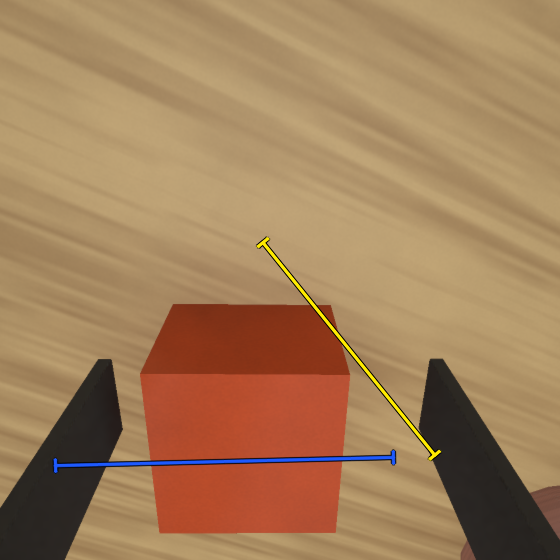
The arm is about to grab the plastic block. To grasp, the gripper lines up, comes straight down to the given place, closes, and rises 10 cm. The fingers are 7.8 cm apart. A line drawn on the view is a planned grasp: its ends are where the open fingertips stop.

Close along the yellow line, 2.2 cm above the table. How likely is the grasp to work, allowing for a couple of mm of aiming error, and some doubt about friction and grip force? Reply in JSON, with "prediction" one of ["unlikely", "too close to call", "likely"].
{"prediction": "unlikely"}
